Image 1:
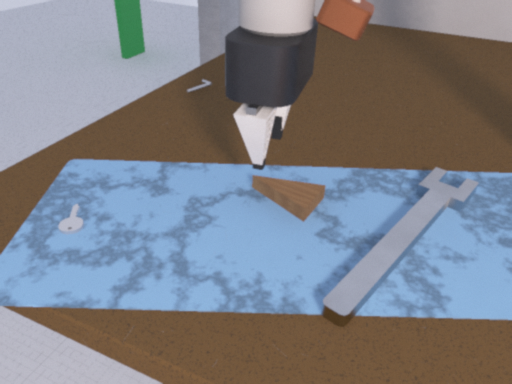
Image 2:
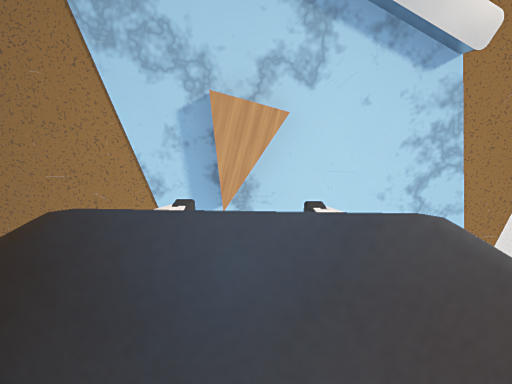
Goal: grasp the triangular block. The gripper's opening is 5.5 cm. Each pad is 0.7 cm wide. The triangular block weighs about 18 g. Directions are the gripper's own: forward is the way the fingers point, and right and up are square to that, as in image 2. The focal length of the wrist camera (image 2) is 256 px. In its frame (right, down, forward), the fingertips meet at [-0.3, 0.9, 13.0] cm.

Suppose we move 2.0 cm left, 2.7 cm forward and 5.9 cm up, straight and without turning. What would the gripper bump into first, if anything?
Nothing

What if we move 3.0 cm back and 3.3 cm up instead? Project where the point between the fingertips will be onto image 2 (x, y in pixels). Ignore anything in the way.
[250, 156]

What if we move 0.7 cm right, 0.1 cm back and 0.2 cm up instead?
[263, 206]

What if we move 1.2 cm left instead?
[226, 208]

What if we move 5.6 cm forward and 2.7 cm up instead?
[250, 139]
